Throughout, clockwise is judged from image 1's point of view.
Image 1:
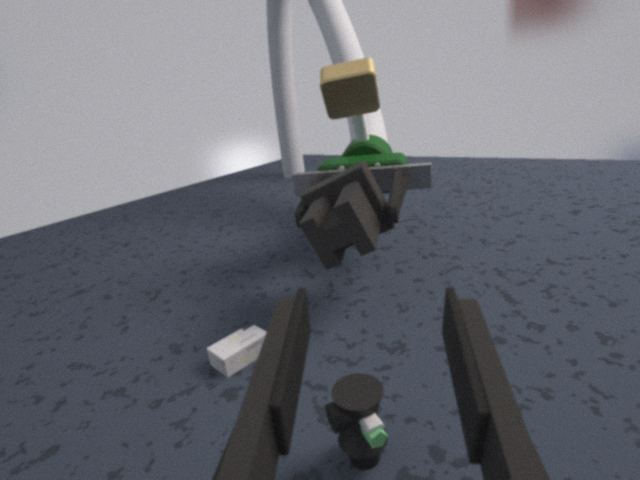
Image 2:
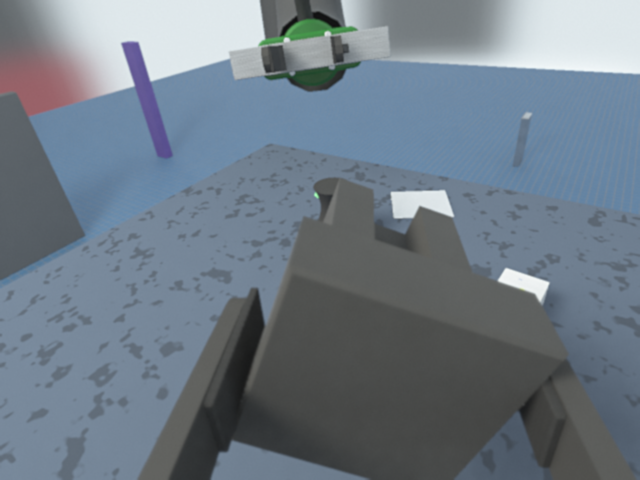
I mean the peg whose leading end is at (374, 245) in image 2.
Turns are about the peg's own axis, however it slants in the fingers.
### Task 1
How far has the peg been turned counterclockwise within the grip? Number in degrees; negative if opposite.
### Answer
22
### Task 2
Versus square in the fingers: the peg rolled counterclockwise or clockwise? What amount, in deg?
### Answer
22° counterclockwise
